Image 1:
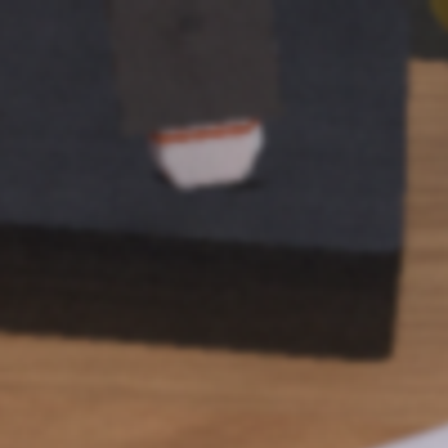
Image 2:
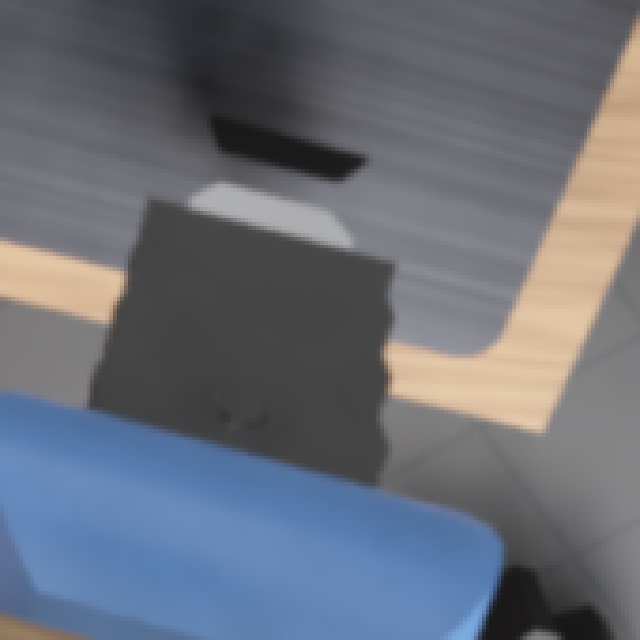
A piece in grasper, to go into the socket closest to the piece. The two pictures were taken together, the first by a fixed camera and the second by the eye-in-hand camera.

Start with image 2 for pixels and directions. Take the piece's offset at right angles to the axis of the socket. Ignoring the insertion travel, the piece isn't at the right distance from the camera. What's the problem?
It's too far from the camera.
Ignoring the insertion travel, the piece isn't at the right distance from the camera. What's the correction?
Bring it closer to the camera.
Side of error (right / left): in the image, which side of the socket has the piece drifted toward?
Left
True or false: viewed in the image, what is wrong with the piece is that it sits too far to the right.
False
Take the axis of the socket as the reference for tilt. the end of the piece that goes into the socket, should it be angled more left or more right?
left
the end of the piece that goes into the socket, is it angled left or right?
right
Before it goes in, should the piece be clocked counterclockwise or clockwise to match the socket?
clockwise
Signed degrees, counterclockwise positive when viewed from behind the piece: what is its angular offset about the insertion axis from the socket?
+6
